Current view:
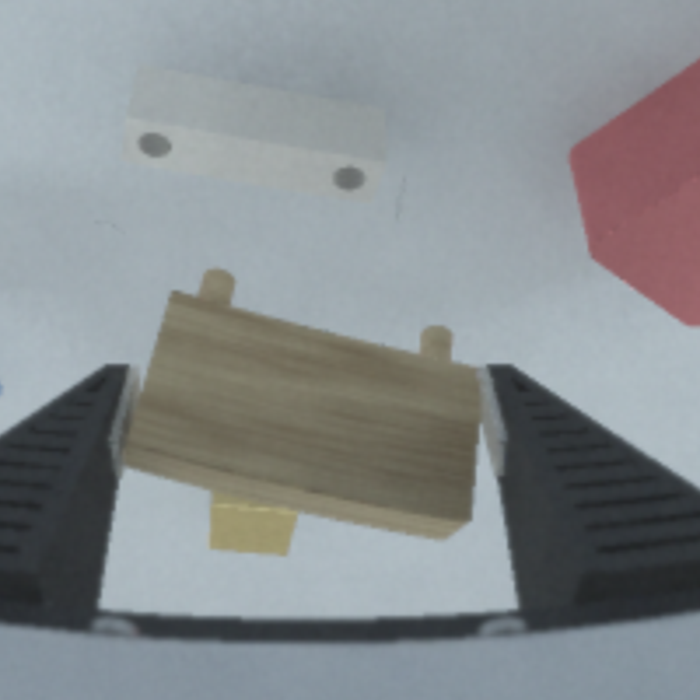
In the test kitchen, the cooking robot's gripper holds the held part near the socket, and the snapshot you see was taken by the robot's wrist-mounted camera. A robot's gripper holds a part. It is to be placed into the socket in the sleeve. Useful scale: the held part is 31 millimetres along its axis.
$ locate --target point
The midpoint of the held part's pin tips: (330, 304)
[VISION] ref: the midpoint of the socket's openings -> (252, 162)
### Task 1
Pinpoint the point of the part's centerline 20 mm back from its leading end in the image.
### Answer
(307, 427)

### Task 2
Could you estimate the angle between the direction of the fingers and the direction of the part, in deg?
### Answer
27.9 degrees

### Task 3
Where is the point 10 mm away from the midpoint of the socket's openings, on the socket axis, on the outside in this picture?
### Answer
(247, 207)

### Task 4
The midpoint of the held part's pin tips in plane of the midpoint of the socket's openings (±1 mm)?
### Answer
no

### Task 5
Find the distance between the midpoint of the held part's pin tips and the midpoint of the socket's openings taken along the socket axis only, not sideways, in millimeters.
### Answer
28.6 mm

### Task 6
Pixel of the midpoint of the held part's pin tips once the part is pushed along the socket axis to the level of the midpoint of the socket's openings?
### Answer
(333, 164)

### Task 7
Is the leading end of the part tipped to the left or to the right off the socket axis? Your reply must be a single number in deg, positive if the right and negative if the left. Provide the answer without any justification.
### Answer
7.4

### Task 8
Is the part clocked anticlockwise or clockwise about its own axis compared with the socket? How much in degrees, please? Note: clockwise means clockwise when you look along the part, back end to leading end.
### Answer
clockwise, 1.8 degrees

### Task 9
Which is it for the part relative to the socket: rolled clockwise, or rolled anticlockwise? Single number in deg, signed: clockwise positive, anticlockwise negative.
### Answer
1.8

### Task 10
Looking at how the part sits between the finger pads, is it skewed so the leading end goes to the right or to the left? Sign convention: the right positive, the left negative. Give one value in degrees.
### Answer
9.4

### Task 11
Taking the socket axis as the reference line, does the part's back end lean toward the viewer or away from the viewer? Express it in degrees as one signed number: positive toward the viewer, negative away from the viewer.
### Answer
-4.8

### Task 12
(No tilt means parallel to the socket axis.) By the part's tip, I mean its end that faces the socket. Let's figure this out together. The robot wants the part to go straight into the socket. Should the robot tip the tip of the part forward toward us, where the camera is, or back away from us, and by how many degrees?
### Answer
Back away from us, 4.8 degrees.

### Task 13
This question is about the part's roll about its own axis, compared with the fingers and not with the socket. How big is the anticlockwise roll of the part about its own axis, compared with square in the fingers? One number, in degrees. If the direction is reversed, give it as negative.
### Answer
-13.1
